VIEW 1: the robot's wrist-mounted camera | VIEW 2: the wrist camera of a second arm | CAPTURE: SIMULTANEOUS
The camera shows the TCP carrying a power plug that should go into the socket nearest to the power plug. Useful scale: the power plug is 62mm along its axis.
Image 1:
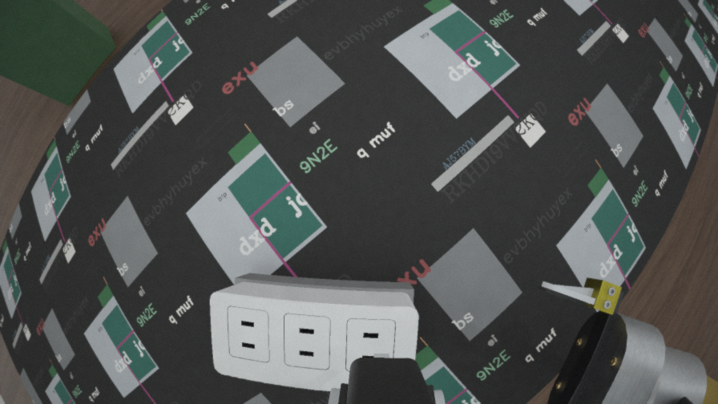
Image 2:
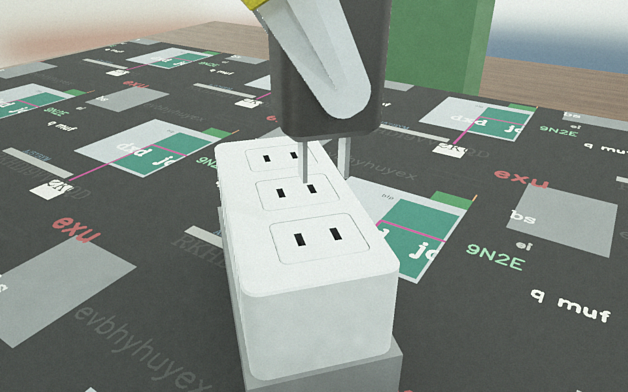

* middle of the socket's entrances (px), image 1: (370, 347)
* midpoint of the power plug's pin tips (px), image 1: (380, 367)
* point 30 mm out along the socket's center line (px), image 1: (369, 372)
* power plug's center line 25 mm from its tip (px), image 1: (383, 397)
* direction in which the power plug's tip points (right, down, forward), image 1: [0.03, 0.09, 1.00]
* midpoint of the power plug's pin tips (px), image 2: (323, 176)
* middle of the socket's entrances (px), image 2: (317, 236)
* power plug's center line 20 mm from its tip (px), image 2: (324, 115)
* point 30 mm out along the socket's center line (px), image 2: (317, 157)
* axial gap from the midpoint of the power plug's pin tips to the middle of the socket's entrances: 25.7 mm
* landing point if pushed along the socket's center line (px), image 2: (322, 244)
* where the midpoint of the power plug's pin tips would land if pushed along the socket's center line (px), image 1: (379, 346)
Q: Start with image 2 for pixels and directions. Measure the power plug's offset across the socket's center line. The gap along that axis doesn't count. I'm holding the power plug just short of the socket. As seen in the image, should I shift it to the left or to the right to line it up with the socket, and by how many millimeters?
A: To the left, 1.7 mm
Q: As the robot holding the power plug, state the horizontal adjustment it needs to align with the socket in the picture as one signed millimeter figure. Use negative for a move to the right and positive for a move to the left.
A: +1.7 mm
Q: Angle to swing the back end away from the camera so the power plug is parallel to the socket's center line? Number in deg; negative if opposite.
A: 2
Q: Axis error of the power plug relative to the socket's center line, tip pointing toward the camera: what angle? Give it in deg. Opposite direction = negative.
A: -2
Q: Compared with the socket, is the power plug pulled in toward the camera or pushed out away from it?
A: Pulled in
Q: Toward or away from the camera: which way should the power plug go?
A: Away from the camera
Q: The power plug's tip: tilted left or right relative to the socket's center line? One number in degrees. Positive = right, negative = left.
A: -1
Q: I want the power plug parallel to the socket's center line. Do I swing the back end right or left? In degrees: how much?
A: left, 1°
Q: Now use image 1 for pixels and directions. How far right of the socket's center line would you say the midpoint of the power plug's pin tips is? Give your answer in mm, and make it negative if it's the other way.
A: 4.7
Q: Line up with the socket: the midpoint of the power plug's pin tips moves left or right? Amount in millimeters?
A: left, 4.7 mm
